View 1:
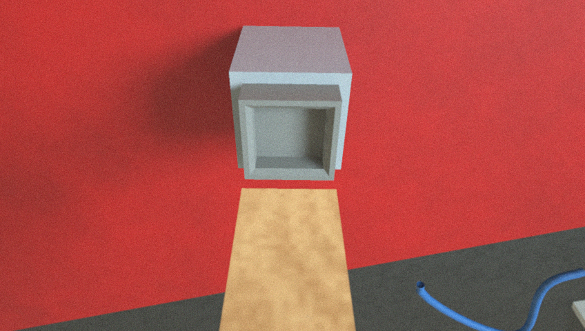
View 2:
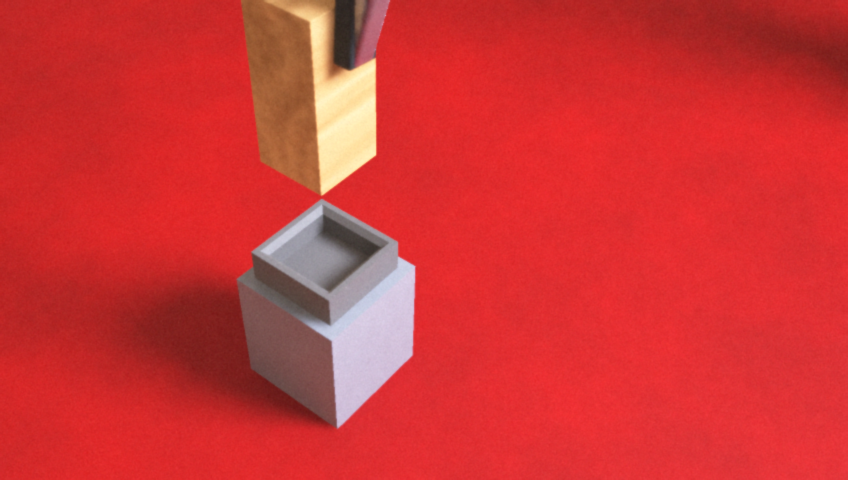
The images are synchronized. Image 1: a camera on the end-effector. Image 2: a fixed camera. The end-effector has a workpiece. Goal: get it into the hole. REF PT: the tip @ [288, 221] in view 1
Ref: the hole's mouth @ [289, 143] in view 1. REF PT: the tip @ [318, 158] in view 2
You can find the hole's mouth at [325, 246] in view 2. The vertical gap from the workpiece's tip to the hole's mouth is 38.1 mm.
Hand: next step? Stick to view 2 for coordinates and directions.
It's lined up and straight, so guide it straight in.

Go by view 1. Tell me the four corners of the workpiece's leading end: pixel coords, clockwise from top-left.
[241, 188], [336, 189], [329, 250], [247, 249]

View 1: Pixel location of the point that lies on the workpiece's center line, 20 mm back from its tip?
[288, 281]

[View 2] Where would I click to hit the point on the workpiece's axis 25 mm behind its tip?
[314, 90]

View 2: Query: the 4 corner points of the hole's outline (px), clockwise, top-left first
[268, 250], [322, 209], [380, 243], [328, 287]

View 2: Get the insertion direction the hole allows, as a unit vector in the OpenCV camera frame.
[-0.03, 0.72, 0.69]

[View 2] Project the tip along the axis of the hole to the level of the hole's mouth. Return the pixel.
[324, 247]

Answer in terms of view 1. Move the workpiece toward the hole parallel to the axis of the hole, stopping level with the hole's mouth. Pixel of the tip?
[289, 144]
